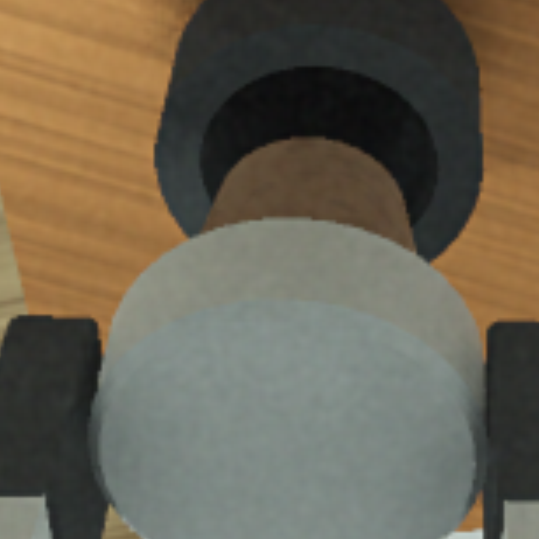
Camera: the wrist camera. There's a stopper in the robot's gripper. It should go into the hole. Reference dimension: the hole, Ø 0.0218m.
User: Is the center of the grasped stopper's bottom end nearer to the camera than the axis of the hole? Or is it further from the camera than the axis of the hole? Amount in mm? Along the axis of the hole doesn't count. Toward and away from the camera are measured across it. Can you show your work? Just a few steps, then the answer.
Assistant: Leading end at (311, 217), hole at (319, 168)
Gap along the axis ≈ 7.3 mm
Pushed straight in, it lands at (315, 169)
Its miss has a component of 1.4 px further from the camera
Scale that way ≈ 8.98 px/mm
Offset = 1.4 / 8.98 = 0.2 mm
Answer: further, 0.2 mm

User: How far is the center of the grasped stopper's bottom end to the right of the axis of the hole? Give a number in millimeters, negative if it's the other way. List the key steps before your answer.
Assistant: Leading end at (311, 217), hole at (319, 168)
Gap along the axis ≈ 7.3 mm
Pushed straight in, it lands at (315, 169)
Its miss has a component of 3.5 px to the left
Scale that way ≈ 10.98 px/mm
Offset = 3.5 / 10.98 = 0.3 mm
Answer: -0.3
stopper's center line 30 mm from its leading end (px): (287, 460)
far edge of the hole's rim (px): (310, 261)
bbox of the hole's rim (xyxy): [200, 66, 438, 261]
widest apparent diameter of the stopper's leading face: 189 px
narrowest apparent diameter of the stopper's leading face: 152 px
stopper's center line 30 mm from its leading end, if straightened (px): (288, 461)
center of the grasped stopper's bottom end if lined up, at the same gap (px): (314, 216)
